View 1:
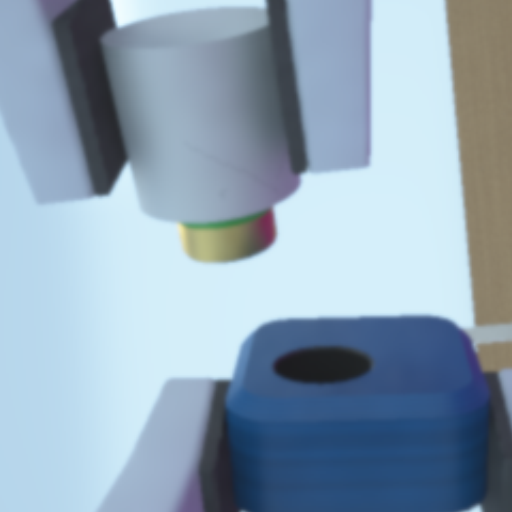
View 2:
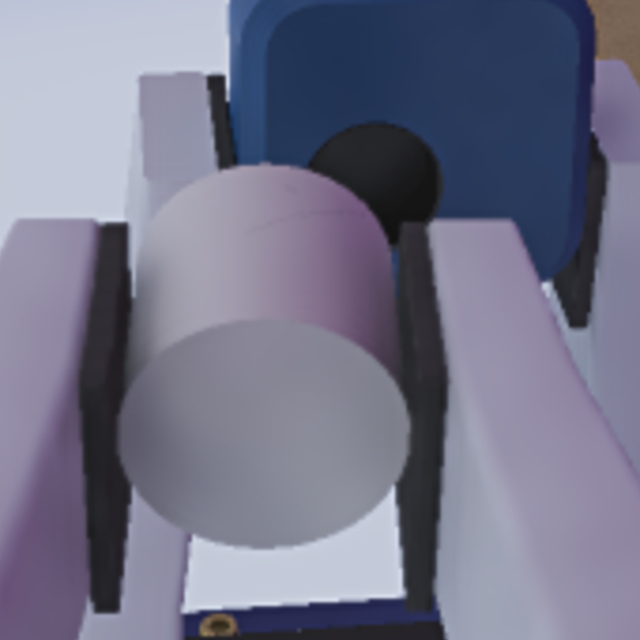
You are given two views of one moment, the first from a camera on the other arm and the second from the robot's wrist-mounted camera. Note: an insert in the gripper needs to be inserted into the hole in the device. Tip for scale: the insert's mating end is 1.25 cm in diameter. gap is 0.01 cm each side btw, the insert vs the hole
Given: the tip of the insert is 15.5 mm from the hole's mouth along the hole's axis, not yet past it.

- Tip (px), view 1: [230, 243]
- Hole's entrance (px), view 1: [323, 364]
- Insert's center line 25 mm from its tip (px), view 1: [194, 49]
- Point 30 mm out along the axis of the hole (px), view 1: [314, 134]
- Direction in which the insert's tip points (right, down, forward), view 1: [0.10, 0.87, 0.48]
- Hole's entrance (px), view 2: [372, 189]
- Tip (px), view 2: [265, 225]
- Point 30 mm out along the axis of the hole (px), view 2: [429, 340]
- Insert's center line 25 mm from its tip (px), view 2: [264, 414]
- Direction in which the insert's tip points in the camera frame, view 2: [-0.02, -0.49, 0.87]
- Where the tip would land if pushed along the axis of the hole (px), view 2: [250, 156]
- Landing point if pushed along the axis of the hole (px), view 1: [238, 355]

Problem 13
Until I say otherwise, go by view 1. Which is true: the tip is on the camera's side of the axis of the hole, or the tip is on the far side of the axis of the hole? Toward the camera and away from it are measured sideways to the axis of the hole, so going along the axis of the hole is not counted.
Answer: Far side

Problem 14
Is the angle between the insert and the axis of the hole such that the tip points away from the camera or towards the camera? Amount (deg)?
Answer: Away, 8°

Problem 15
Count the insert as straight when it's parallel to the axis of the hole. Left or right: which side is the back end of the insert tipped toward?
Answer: Left

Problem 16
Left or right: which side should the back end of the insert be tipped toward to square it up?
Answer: Right

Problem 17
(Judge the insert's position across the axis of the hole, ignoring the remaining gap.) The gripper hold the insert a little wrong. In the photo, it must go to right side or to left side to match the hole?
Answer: Right side

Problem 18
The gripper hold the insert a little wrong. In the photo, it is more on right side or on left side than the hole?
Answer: Left side
